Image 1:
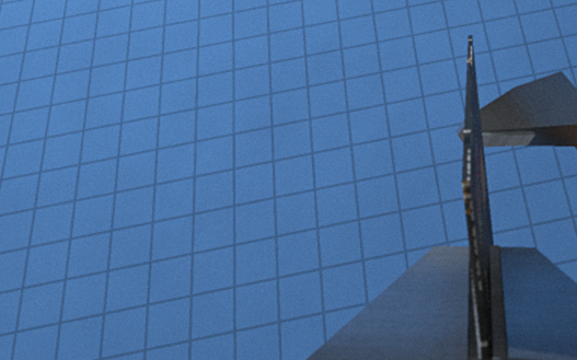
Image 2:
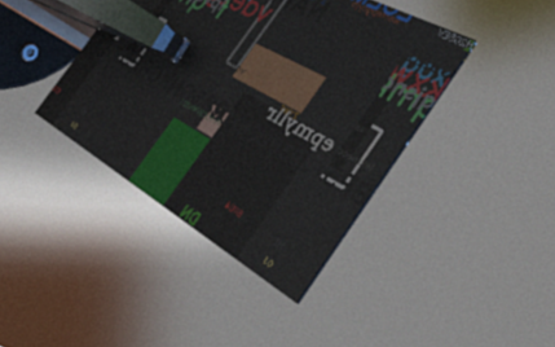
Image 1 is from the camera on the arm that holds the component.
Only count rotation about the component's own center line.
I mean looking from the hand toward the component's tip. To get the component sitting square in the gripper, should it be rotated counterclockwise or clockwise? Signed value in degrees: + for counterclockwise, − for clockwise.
-7
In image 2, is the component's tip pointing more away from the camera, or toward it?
toward
